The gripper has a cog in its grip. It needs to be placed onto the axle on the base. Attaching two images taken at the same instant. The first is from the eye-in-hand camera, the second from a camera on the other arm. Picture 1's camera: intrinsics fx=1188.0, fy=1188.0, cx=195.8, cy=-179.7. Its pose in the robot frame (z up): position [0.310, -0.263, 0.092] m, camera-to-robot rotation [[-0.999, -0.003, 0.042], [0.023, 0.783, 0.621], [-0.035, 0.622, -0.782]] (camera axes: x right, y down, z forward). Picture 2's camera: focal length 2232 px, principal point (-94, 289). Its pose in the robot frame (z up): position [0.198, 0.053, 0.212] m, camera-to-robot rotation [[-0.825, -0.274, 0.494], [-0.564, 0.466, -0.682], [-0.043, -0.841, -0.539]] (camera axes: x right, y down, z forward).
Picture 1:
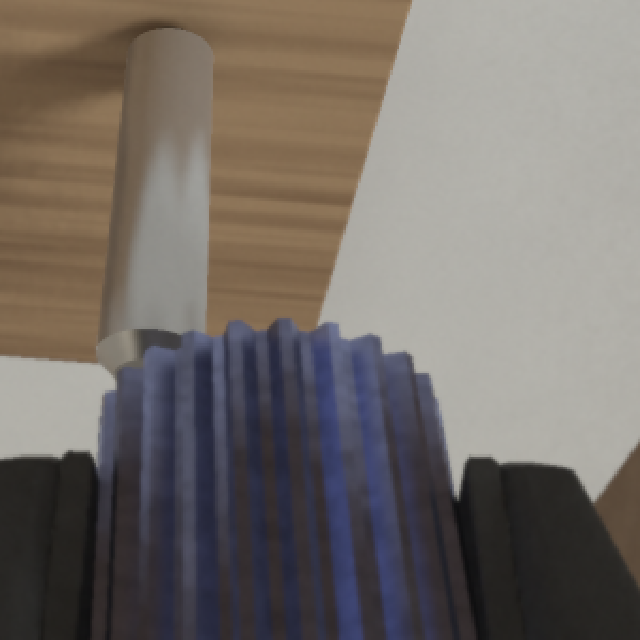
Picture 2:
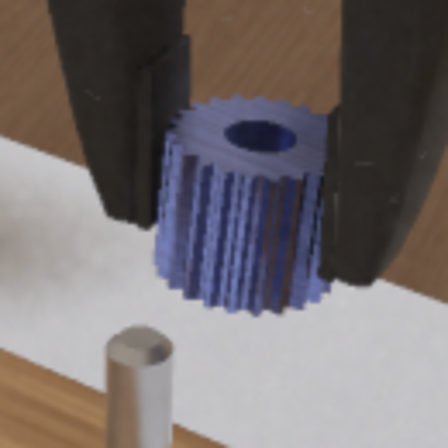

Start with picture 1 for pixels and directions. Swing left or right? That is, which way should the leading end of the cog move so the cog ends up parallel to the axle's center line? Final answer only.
right
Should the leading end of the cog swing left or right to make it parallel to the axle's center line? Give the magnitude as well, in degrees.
right, 2.6 deg
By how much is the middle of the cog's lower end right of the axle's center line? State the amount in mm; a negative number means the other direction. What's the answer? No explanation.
9.3
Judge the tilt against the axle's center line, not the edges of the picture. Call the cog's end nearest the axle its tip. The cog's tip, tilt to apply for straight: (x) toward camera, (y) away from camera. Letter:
x
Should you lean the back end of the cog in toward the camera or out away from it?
away
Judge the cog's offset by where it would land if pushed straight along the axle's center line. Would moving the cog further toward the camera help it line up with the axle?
No
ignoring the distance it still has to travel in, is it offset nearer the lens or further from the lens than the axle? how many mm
nearer the lens, 11.1 mm
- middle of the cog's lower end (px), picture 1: (268, 416)
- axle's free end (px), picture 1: (149, 376)
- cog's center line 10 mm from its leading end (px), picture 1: (278, 568)
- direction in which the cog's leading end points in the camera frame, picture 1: [-0.01, -0.57, 0.82]
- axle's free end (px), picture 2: (139, 337)
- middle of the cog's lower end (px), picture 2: (243, 269)
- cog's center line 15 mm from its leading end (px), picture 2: (256, 169)
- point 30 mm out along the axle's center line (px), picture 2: (142, 141)
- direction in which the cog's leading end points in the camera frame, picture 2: [-0.03, 0.86, 0.51]
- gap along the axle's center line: 8.1 mm
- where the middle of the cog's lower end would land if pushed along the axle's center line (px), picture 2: (241, 319)
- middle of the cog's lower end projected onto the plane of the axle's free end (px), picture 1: (267, 310)
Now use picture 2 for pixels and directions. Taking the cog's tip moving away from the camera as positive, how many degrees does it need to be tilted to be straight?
2.3°
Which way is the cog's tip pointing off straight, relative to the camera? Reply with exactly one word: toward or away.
toward
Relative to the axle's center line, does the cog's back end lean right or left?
right
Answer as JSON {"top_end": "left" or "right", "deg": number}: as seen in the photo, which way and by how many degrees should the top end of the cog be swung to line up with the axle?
{"top_end": "left", "deg": 4.2}
